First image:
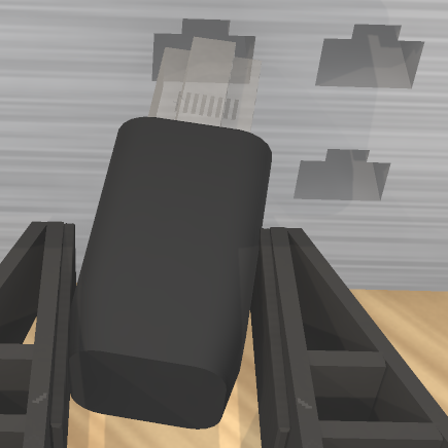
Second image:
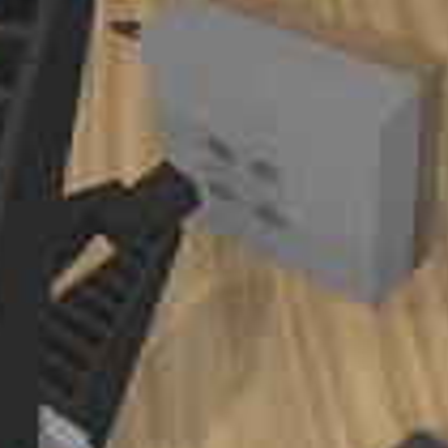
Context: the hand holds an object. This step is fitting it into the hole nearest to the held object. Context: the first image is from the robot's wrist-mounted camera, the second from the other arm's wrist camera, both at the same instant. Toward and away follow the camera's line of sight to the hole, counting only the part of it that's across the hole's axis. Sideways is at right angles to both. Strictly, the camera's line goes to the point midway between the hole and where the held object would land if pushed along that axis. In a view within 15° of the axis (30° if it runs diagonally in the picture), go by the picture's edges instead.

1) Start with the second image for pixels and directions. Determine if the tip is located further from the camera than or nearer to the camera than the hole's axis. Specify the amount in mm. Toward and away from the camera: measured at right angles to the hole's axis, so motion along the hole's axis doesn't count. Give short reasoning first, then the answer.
The second image: tip at (215,158), hole at (217,152)
The first image: tip at (211,73), hole at (202,59)
Let g be the gap along the axis, d the offset away from the second image's camera, and s the offset downward in the second image
s ≈ 0.9 mm
In the second image it looks 1.8 mm out along the axis: 0.83 g + 0.55 d = 1.8
In the first image it looks 1.0 mm across the axis (right is positive): -0.68 d + 0.73 s = 1.0
Solving: g = 2.5 mm, d = -0.5 mm
Answer: nearer, 0.5 mm

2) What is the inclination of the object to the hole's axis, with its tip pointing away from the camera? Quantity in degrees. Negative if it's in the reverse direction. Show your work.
If it were straight, the object would be seen about 57° from end-on
It's seen about 67° from end-on
Its tail end leans 67 - 57 = 10° further from the camera, so its tip points nearer to the camera
Answer: -10
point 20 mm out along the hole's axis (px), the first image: (208,170)
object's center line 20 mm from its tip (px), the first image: (186,195)
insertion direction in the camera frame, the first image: [0.00, -0.75, 0.66]
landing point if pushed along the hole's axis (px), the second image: (220,153)
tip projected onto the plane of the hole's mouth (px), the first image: (210,60)

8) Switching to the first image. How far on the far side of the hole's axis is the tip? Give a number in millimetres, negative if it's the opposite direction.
0.4
